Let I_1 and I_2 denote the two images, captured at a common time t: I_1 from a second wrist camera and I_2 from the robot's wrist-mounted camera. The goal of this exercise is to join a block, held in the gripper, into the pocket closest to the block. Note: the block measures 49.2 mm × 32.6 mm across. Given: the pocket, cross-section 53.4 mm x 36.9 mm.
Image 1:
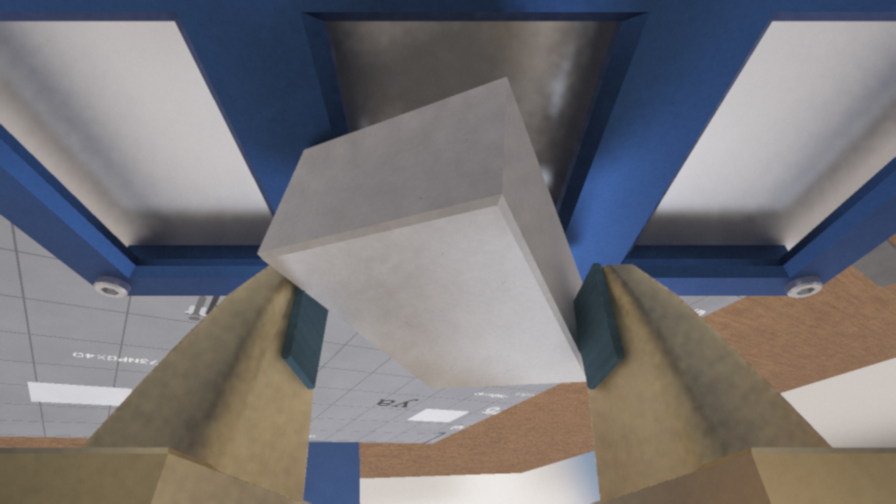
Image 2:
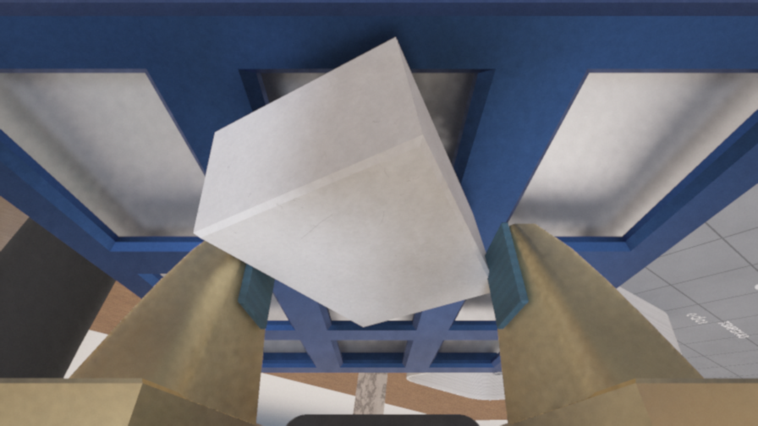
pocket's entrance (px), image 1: [464, 188]
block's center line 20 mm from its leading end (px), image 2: [380, 263]

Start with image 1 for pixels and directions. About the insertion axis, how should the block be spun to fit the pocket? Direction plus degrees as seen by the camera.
CW 26°

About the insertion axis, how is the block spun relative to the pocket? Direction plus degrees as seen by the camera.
CCW 26°
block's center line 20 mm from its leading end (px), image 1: [453, 323]

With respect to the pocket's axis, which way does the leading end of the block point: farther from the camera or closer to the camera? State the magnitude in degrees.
farther, 1°

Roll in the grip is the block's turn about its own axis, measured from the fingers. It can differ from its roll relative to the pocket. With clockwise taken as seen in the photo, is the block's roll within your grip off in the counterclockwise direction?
Yes
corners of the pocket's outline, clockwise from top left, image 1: [321, 29], [626, 29], [541, 273], [377, 273]
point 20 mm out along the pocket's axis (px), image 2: [368, 266]
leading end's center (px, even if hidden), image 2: [368, 178]
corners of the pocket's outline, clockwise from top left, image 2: [253, 80], [480, 80], [434, 247], [305, 247]
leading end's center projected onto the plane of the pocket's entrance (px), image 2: [368, 167]
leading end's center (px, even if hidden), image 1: [463, 224]
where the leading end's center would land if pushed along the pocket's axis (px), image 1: [463, 212]

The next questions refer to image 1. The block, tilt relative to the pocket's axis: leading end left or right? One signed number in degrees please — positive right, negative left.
6

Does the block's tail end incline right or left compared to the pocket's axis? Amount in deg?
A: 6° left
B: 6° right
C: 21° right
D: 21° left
A
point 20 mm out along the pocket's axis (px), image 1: [468, 286]

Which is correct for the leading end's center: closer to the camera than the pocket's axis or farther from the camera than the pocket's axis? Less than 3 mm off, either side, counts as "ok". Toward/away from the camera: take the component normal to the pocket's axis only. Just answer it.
farther

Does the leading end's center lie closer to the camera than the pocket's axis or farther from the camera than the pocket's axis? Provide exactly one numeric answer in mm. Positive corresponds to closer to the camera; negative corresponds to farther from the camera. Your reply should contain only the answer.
-6
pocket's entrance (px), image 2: [369, 187]
